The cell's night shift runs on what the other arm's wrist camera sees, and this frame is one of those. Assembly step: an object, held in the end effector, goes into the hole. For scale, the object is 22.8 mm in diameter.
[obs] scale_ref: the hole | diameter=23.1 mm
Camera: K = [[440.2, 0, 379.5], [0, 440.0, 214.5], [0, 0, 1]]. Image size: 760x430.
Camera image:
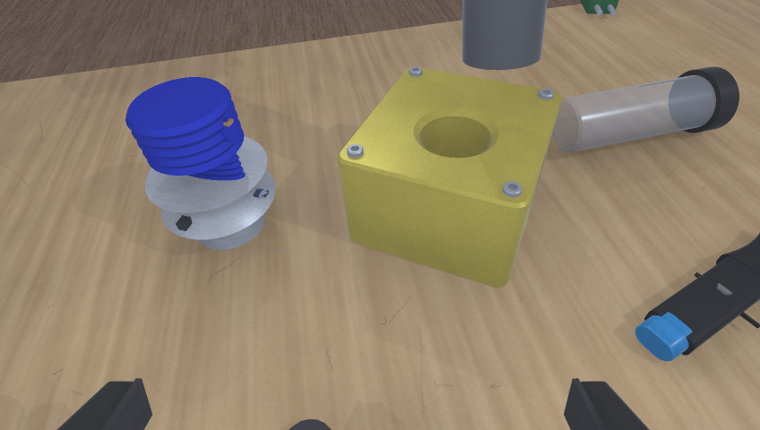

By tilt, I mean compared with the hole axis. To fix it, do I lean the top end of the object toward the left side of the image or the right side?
Right side
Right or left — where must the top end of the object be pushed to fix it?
It must be pushed to the right.
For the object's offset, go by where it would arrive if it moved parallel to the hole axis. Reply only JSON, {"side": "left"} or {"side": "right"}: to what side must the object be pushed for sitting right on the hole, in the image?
{"side": "left"}
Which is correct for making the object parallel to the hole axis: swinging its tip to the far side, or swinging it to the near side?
Far side
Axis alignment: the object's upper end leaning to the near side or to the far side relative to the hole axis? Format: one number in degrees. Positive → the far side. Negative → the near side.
9.4
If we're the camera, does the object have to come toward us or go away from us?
toward us
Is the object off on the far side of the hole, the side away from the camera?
Yes
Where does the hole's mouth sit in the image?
[455, 131]
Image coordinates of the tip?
[500, 57]
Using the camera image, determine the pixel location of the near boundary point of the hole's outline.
[451, 153]
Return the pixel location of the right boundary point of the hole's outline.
[492, 134]
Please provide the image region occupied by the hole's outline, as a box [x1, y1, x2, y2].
[419, 111, 491, 153]
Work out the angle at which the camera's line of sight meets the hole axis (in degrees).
54.4
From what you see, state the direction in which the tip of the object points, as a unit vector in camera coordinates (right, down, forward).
[0.10, 0.80, 0.59]
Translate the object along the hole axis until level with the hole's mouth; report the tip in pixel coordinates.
[491, 115]
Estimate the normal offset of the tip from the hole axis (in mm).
15
